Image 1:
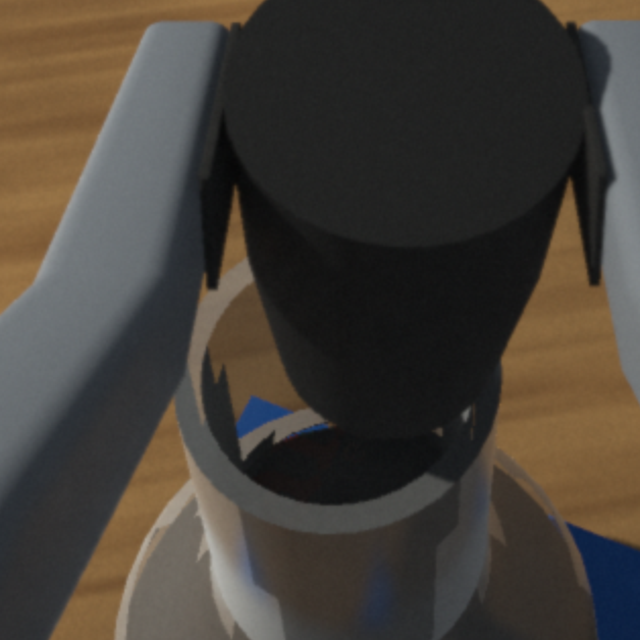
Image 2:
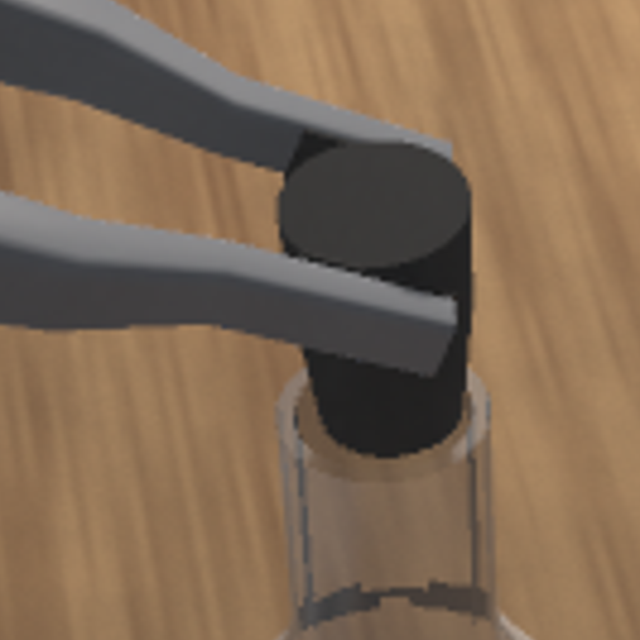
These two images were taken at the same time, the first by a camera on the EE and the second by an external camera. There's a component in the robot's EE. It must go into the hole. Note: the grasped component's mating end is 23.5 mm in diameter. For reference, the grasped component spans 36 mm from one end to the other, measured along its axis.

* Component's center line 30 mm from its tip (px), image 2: [376, 237]
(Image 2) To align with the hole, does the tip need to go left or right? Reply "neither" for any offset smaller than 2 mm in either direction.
neither
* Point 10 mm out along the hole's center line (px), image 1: [335, 313]
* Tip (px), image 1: [390, 330]
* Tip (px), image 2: [391, 407]
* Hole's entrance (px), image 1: [339, 369]
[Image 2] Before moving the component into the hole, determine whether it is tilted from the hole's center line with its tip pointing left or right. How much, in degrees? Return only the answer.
Right, 1°
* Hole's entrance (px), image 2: [383, 411]
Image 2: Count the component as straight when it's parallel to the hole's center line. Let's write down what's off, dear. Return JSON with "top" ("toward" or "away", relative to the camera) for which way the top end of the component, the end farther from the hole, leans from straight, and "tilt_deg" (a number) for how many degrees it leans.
{"top": "toward", "tilt_deg": 2}
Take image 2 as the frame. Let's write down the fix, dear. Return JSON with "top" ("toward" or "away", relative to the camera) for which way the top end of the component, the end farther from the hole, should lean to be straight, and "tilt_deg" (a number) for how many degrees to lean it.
{"top": "away", "tilt_deg": 2}
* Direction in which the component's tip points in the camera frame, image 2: [0.06, 0.78, 0.63]
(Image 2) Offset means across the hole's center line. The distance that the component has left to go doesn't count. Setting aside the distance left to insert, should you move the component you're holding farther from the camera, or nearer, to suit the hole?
Farther
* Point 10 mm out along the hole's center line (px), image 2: [380, 354]
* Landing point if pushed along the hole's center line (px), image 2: [392, 433]
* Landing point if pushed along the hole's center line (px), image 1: [390, 356]
